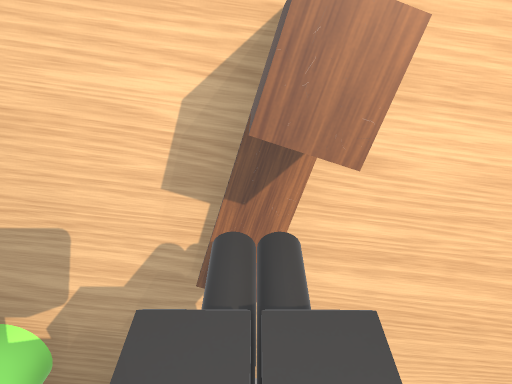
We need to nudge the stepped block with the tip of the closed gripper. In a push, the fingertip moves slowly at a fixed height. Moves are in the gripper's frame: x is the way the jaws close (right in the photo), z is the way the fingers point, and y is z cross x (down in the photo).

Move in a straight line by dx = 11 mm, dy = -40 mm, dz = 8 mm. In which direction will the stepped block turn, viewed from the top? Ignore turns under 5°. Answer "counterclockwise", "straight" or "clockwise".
straight
